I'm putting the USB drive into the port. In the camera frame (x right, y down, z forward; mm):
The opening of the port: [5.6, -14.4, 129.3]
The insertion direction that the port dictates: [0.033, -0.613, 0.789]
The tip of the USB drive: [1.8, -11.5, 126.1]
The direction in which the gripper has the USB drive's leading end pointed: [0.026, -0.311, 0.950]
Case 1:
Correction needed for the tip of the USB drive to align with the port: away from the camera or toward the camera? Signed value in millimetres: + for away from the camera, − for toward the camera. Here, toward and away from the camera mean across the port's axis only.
0

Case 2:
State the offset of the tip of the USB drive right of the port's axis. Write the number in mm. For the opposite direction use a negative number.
-4

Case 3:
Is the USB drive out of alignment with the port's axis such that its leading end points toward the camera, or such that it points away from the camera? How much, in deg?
Away, 20°
